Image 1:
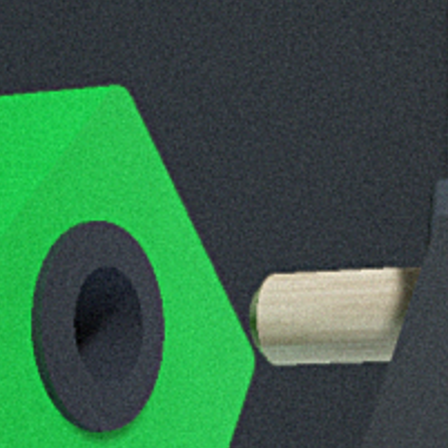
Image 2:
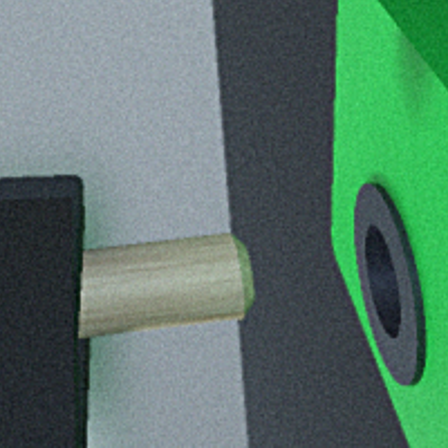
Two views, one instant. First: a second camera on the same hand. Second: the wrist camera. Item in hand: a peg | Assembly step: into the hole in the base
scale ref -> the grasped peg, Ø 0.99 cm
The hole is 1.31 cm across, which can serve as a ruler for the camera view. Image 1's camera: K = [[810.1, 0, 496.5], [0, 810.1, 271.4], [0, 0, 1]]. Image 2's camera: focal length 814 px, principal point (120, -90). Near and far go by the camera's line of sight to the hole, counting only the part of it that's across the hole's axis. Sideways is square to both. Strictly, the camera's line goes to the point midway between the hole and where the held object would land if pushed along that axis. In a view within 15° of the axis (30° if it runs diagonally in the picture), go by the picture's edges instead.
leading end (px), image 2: (247, 273)
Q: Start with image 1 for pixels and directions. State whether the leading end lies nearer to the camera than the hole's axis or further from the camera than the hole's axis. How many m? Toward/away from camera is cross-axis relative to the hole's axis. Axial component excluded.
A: 0.002 m further
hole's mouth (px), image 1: (110, 324)
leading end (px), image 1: (263, 319)
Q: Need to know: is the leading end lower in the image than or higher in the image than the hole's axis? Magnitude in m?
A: 0.000 m
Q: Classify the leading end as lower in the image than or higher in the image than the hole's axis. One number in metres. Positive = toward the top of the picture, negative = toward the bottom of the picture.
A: 0.000
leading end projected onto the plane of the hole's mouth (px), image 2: (379, 262)
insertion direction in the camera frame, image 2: [1.00, -0.07, 0.01]
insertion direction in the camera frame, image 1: [-0.99, 0.06, 0.10]
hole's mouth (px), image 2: (381, 279)
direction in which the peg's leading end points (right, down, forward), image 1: [-0.99, 0.05, 0.14]
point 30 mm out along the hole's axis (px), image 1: (376, 308)
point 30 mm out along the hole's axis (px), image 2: (143, 298)
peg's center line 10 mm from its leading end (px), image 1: (350, 316)
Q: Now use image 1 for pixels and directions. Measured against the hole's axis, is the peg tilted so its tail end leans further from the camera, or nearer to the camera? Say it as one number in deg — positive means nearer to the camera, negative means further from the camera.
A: 2
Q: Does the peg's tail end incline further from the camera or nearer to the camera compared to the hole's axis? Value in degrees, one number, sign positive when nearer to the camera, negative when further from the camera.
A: 2
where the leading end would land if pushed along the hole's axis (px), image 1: (121, 328)
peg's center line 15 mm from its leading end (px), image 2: (129, 287)
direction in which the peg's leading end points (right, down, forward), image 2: [0.99, -0.10, 0.05]
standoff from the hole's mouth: 0.017 m
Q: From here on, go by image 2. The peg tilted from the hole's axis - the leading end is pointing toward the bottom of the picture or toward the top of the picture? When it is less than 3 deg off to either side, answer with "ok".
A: ok
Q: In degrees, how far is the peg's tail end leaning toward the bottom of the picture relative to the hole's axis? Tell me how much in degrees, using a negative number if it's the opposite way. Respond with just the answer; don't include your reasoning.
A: 2
